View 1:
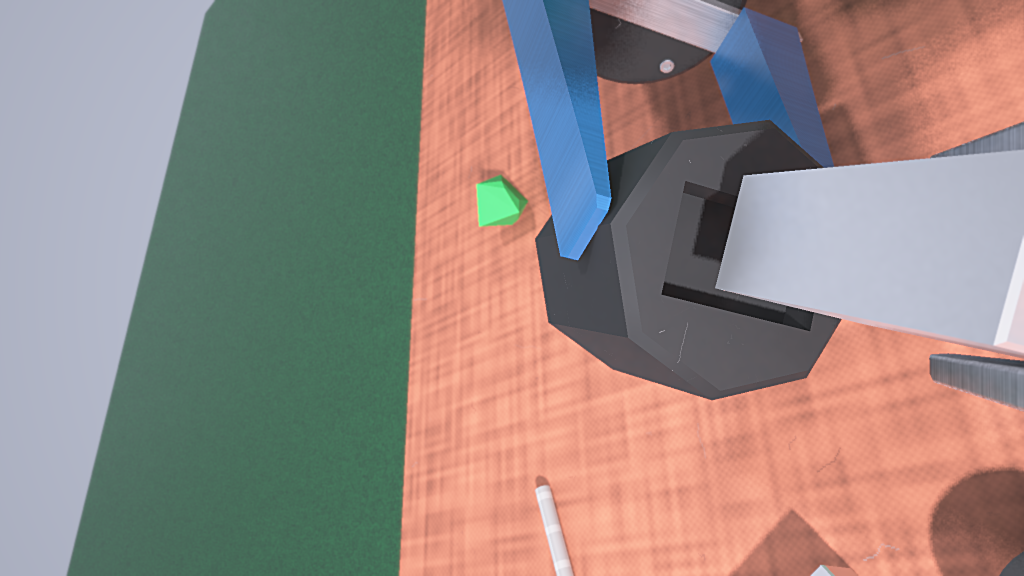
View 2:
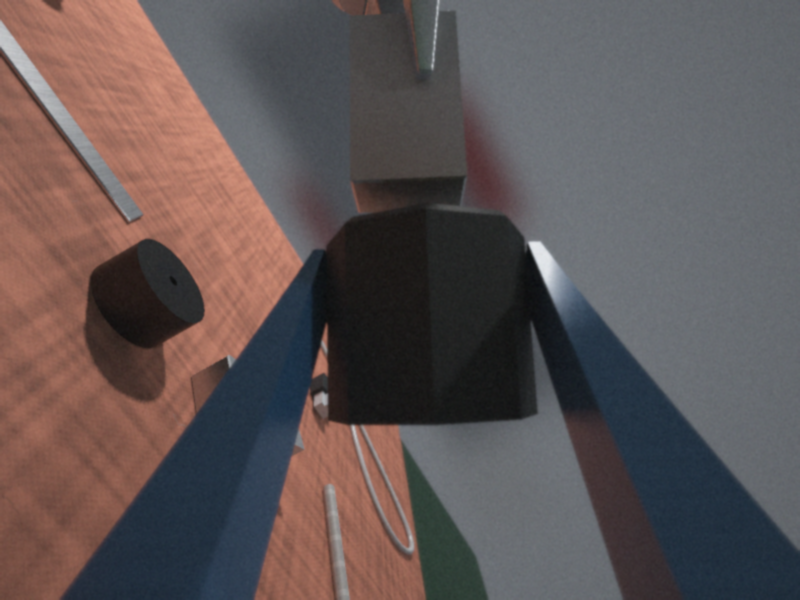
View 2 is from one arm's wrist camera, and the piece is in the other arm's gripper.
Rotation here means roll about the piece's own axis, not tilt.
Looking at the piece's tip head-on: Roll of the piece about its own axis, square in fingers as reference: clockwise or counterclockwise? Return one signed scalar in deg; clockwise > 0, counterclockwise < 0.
-14
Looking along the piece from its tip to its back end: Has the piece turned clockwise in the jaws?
no
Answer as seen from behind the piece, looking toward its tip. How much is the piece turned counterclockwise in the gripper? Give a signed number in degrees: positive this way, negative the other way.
-14
